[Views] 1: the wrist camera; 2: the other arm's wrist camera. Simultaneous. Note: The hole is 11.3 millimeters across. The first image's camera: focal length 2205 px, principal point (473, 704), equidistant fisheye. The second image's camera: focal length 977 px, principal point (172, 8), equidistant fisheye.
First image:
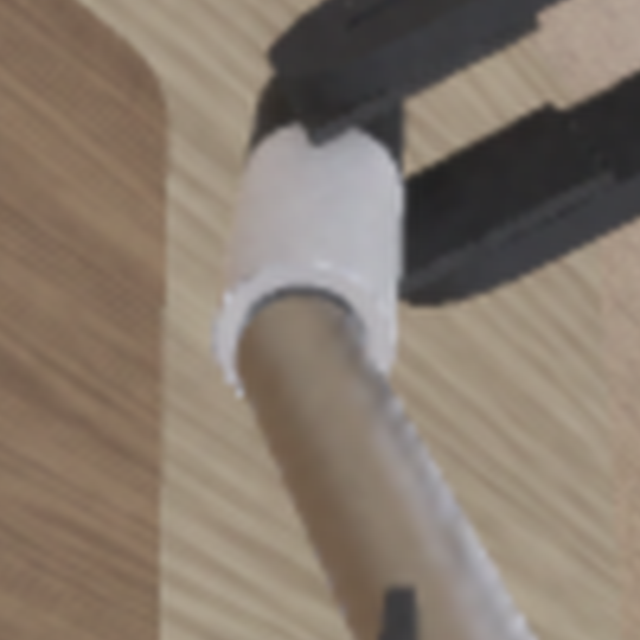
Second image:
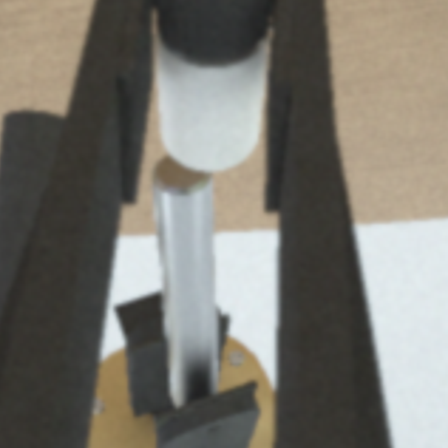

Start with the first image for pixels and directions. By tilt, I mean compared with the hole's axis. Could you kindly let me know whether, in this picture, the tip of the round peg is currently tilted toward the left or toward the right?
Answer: The tip is tilted toward the left.
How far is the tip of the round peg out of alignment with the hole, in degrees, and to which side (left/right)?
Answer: 15 degrees, left
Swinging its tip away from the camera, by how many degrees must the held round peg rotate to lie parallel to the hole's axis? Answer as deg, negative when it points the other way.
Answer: -6
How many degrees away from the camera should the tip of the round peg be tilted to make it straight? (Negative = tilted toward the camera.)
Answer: -6°
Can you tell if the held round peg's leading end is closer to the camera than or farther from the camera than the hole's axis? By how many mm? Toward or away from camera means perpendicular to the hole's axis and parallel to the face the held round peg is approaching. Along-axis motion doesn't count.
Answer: Closer, 5 mm
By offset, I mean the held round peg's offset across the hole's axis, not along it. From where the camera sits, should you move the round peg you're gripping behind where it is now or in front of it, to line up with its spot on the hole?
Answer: Behind
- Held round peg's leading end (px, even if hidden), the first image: (295, 351)
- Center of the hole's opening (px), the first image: (302, 342)
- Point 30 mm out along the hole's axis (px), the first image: (279, 543)
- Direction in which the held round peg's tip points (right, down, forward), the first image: [-0.28, -0.55, 0.79]
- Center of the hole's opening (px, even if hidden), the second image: (209, 128)
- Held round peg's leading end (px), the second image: (181, 169)
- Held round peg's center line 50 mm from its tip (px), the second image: (191, 337)
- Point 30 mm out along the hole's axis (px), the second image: (207, 209)
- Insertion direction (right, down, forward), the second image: [-0.02, -0.60, -0.80]
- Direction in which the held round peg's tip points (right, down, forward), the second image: [-0.05, -0.80, -0.60]
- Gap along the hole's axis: 10 mm
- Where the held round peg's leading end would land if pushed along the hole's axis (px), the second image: (180, 139)
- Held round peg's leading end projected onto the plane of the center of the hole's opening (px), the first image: (303, 291)
